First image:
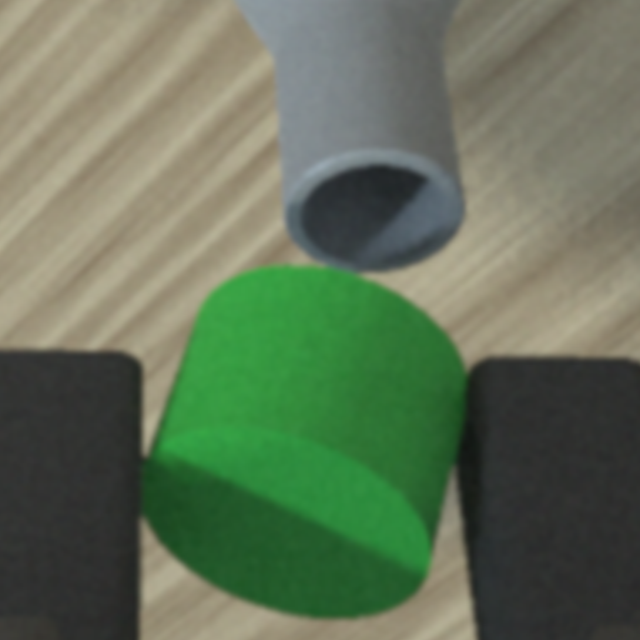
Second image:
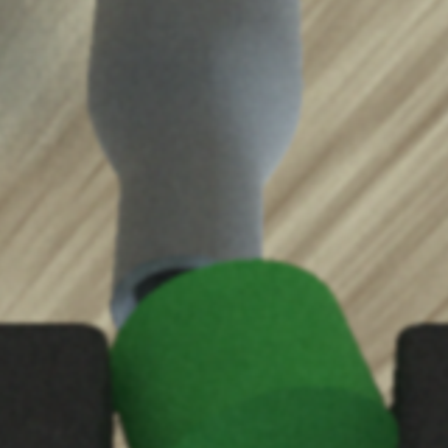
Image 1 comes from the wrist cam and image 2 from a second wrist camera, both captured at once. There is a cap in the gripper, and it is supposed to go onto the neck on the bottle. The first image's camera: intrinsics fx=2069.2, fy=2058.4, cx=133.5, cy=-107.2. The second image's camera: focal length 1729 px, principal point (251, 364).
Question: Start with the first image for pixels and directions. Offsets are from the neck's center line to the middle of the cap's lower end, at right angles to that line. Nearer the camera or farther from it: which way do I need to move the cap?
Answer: Nearer the camera.
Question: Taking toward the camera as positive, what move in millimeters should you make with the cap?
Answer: 3.8 mm
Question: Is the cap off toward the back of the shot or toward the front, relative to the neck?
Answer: Toward the back
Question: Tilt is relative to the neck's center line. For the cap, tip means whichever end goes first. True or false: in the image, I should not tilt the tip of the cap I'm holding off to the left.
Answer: False
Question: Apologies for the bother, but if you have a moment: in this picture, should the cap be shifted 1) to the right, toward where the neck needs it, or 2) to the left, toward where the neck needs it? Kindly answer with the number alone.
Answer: 1
